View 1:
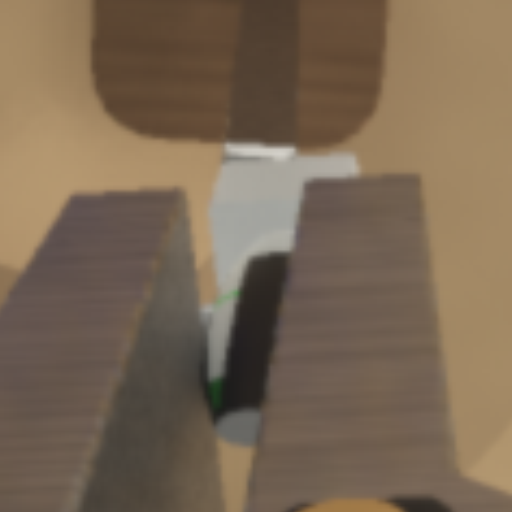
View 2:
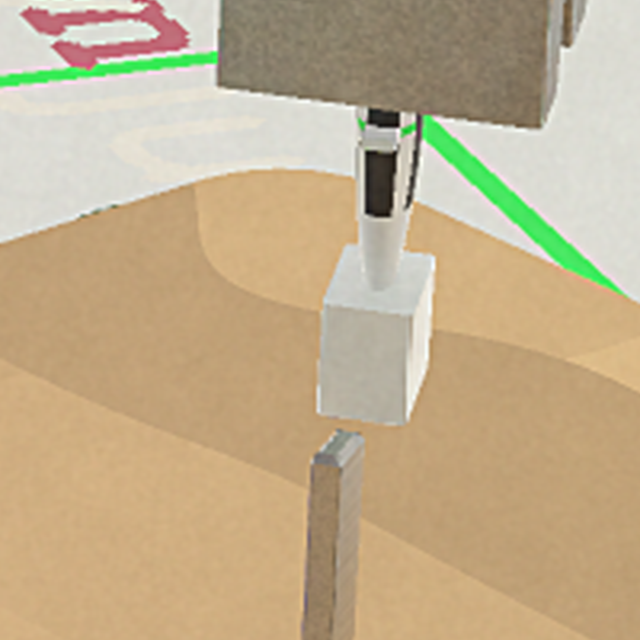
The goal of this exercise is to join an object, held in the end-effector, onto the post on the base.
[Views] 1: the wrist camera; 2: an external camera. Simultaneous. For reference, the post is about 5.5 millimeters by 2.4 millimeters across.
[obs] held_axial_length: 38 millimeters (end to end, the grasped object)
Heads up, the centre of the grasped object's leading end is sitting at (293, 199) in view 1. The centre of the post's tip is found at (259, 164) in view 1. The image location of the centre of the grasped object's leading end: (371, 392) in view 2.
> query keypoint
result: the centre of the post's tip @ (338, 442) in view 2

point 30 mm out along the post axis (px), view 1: (249, 310)
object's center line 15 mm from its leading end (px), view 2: (384, 207)
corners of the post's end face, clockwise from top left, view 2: (337, 427), (361, 431), (339, 458), (314, 453)
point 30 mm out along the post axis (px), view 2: (358, 58)
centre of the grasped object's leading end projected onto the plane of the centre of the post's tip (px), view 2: (369, 432)
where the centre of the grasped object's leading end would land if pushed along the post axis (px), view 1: (293, 186)

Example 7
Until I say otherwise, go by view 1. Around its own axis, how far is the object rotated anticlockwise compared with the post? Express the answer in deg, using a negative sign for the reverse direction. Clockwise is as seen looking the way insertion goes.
+9

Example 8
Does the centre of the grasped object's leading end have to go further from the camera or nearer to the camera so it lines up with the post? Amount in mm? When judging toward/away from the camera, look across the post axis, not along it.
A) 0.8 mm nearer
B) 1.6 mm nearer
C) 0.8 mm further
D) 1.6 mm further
B

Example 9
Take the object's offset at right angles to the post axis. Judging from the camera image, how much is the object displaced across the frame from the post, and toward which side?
2.6 mm toward the right

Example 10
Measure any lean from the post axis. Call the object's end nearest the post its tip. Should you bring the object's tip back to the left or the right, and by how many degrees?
The left, 3°

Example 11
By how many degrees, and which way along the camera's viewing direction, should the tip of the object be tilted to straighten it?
2° away from the camera

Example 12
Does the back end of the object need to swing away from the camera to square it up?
No

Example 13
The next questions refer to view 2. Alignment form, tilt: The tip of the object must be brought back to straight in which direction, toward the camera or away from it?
The tip must be brought back 4° toward the camera.

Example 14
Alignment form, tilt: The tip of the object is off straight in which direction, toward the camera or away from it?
The tip is off straight by 4° away from the camera.
